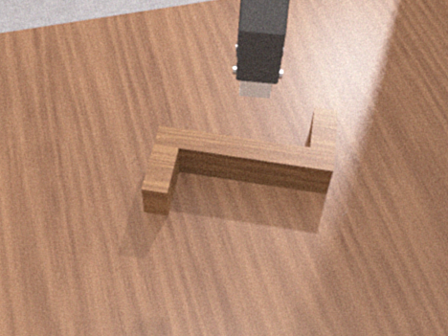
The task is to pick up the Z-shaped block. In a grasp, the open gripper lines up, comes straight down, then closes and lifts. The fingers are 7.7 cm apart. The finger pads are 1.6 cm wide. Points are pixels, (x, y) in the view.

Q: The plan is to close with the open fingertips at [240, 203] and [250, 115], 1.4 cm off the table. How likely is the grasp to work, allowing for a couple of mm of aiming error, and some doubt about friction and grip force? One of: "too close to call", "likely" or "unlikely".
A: likely
